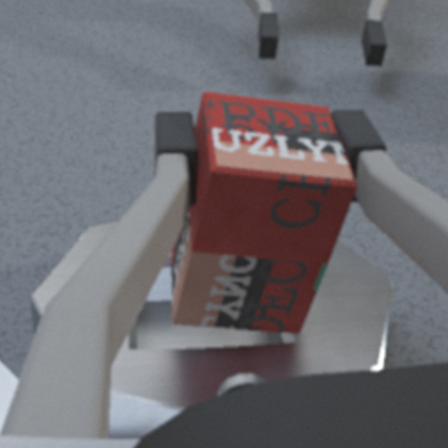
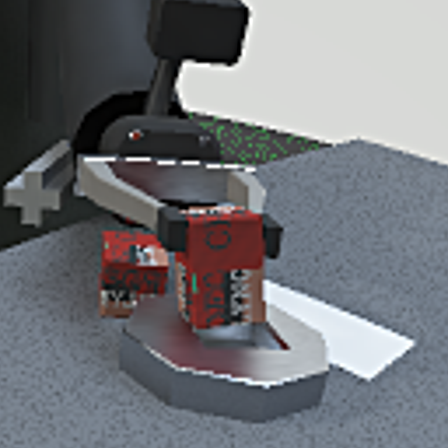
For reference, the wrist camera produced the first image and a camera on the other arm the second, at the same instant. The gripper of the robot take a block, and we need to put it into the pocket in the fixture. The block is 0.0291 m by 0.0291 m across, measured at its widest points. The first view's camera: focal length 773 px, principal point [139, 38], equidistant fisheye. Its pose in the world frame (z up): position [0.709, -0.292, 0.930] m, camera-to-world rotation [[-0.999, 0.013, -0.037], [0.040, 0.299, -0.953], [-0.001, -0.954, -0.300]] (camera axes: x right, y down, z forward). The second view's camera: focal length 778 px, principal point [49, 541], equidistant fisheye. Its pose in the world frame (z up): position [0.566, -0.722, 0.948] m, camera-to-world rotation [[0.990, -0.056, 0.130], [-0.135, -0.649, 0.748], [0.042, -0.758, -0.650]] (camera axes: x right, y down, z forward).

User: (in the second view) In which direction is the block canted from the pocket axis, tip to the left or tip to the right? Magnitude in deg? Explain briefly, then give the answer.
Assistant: Tip at [220, 317]
30 mm back along its center line: [217, 247]
If it were straight, that would be at [231, 250]
The difference has a component of 14.3 px to the left
At about 2.5 px/mm, that's 14.3 / 2.5 = 5.7 mm
Its upper end leans asin(5.7 / 30) = 11° that way, so its tip points to the right
Final answer: 11 deg right
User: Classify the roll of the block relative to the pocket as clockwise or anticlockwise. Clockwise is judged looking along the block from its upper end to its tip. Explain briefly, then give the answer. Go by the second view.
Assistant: Across its tip, its midline runs from [189, 320] to [251, 314]
Matched to the pocket, that would run from [189, 320] to [251, 313]
So it's rolled about 2° clockwise
Final answer: clockwise
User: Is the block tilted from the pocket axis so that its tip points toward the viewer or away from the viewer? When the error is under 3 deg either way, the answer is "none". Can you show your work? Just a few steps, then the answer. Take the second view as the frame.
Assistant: If it were straight, the block would be seen about 67° from end-on
It's seen about 73° from end-on
Its upper end leans 73 - 67 = 6° away from the viewer, so its tip points toward the viewer
Final answer: toward
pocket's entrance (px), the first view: [204, 298]
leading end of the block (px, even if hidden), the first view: [231, 287]
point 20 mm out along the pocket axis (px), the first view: [207, 228]
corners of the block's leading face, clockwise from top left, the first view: [173, 244], [279, 254], [294, 333], [176, 324]
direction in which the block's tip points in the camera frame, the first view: [-0.14, 0.88, 0.44]
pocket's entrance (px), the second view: [234, 328]
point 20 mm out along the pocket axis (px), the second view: [241, 284]
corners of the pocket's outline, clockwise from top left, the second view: [185, 311], [256, 313], [285, 347], [209, 345]
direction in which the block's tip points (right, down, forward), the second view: [0.12, 0.84, 0.53]
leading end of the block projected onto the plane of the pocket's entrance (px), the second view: [219, 326]
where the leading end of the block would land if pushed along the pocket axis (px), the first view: [230, 301]
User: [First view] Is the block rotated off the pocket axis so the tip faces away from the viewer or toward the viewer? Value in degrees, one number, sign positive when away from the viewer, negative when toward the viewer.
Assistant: 8
